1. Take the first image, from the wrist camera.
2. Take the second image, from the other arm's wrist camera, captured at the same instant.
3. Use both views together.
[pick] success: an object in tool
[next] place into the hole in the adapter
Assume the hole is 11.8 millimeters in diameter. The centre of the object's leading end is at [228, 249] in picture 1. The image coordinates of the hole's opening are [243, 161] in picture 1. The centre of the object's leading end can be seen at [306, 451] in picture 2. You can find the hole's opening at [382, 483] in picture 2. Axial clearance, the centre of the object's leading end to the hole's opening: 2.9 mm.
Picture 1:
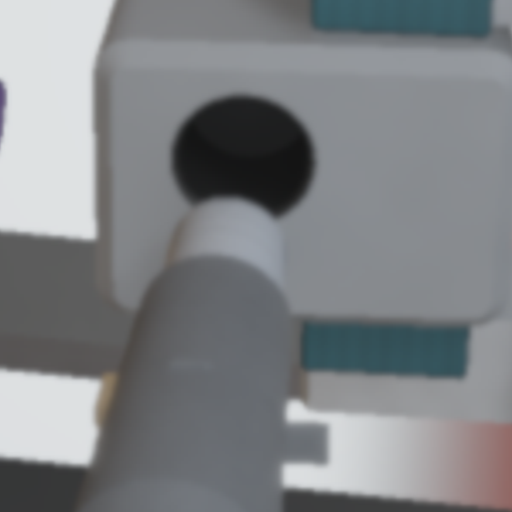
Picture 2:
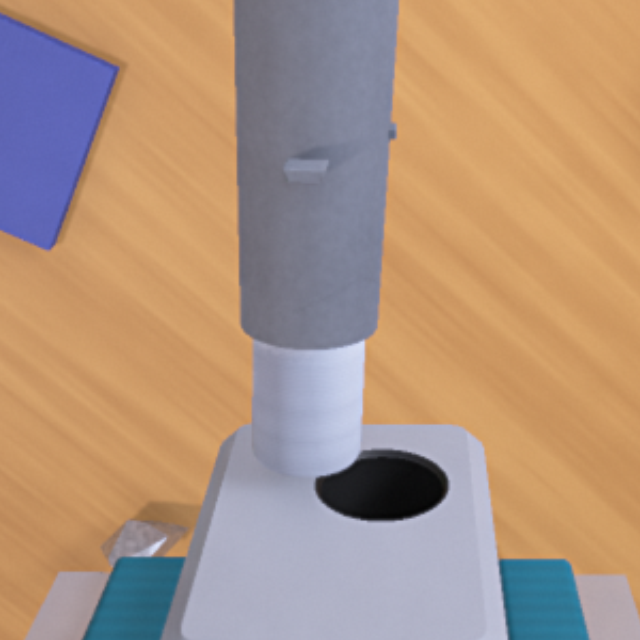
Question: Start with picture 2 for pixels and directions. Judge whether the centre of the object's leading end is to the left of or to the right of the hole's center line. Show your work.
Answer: Tip at [306, 451], hole at [382, 483]
Gap along the axis ≈ 2.9 mm
Pushed straight in, it lands at [307, 476]
Its miss has a component of 75.1 px left
Scale that way ≈ 10.42 px/mm
Offset = 75.1 / 10.42 = 7.2 mm
Answer: Left

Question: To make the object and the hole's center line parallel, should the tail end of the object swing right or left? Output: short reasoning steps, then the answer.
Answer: Tip at [306, 451]
30 mm back along its center line: [313, 144]
If it were straight, that would be at [300, 146]
The difference has a component of 12.6 px right
At about 11.59 px/mm, that's 12.6 / 11.59 = 1.1 mm
Its tail end leans asin(1.1 / 30) = 2° that way, so its tip points left
Answer: Left

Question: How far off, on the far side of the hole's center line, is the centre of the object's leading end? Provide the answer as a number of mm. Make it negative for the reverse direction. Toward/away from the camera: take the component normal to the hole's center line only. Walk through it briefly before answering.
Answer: Picture 2: tip at [306, 451], hole at [382, 483]
Picture 1: tip at [228, 249], hole at [243, 161]
Let g be the gap along the axis, d the offset away from picture 2's camera, and s the offset to the right in picture 2
s ≈ -7.2 mm
In picture 2 it looks 3.0 mm out along the axis: 0.85 g + 0.53 d + 0.02 s = 3.0
In picture 1 it looks -0.5 mm across the axis (right is positive): -0.99 d - 0.14 s = -0.5
Solving: g = 2.7 mm, d = 1.5 mm
Answer: 1.5

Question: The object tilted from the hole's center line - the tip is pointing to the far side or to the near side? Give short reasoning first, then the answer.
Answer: If it were straight, the object would be seen about 60° from end-on
It's seen about 61° from end-on
Its tail end leans 61 - 60 = 1° to the far side, so its tip points to the near side
Answer: Near side
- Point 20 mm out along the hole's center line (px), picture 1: [231, 274]
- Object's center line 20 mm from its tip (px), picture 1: [206, 366]
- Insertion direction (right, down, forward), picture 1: [0.02, -0.37, 0.93]
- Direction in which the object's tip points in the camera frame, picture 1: [0.05, -0.34, 0.94]
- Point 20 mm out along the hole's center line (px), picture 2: [383, 290]
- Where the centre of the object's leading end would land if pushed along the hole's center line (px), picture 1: [230, 234]

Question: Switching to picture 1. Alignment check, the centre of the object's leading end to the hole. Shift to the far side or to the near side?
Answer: Near side

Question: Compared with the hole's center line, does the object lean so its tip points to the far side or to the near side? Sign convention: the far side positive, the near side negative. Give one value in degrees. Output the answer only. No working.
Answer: 2

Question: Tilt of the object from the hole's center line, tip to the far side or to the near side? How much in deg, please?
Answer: Far side, 2°
